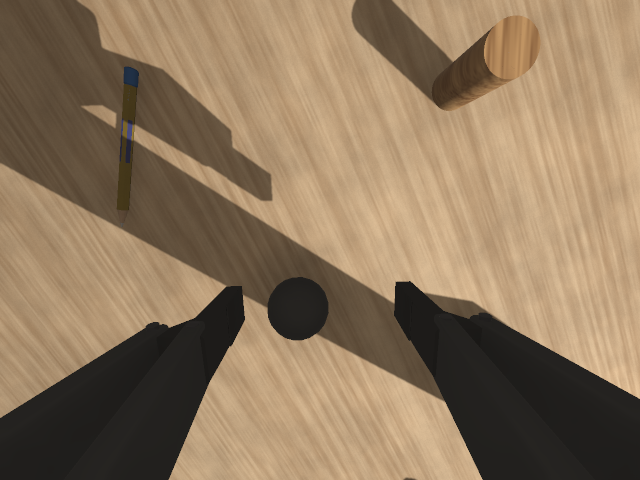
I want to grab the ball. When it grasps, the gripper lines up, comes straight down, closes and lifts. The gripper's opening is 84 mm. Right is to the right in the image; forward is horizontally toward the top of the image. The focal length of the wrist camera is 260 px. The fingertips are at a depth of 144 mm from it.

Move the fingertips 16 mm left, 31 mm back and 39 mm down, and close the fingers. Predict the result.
It slips out as the fingers close.

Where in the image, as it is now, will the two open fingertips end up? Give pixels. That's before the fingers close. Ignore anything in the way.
(238, 318) and (353, 315)

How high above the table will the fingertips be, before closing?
47 mm

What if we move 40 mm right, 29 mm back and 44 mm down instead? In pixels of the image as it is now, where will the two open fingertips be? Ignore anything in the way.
(315, 312) and (427, 309)

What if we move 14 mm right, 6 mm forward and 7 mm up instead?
(265, 298) and (424, 293)

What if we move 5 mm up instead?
(241, 307) and (397, 302)

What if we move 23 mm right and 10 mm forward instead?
(284, 286) and (436, 282)
